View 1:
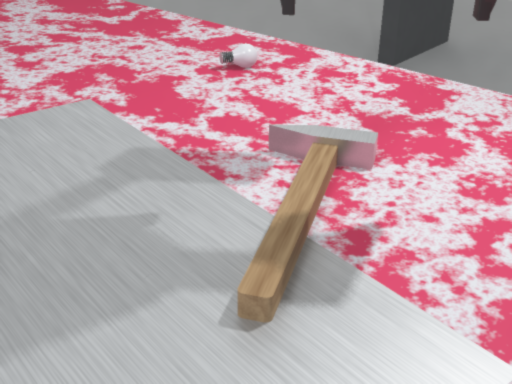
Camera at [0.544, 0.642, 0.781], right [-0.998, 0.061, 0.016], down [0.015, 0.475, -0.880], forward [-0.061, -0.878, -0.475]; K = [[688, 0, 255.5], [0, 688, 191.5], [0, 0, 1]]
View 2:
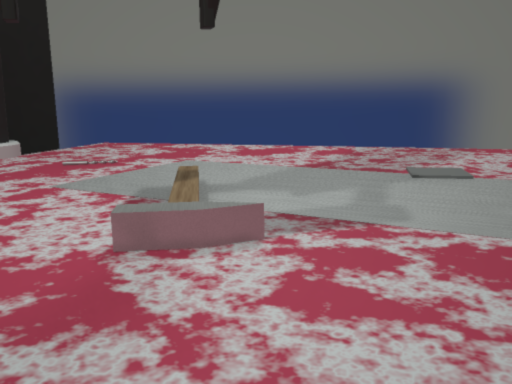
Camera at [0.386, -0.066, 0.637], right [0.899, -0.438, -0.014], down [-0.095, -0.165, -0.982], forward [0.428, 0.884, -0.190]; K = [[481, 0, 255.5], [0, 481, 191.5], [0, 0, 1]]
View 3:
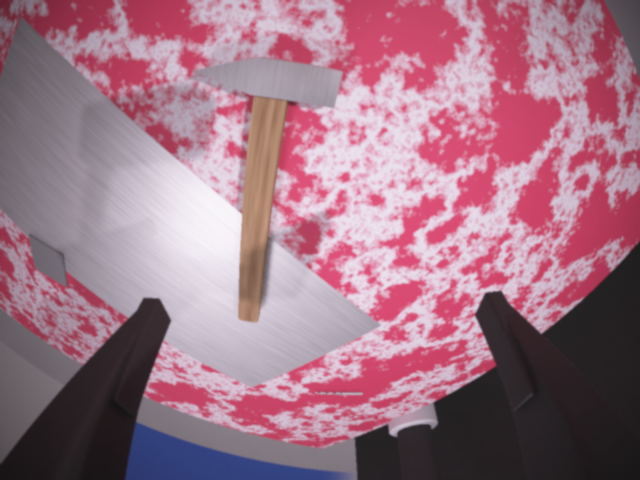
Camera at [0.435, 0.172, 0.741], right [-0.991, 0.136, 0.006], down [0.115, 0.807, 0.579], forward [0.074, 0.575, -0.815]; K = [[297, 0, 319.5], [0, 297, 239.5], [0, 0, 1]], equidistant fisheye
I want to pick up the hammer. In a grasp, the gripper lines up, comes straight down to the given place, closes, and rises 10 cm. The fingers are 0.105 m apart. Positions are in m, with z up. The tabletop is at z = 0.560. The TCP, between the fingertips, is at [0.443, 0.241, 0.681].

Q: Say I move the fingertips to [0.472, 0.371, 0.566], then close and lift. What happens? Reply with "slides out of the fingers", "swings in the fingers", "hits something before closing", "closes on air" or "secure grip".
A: hits something before closing

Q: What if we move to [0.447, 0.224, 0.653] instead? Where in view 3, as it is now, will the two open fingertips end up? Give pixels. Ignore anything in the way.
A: [167, 221] and [448, 215]

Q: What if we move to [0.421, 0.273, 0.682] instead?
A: [254, 364] and [505, 345]

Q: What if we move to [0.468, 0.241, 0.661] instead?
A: [136, 274] and [396, 273]

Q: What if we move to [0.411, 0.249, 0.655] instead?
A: [271, 267] and [514, 259]
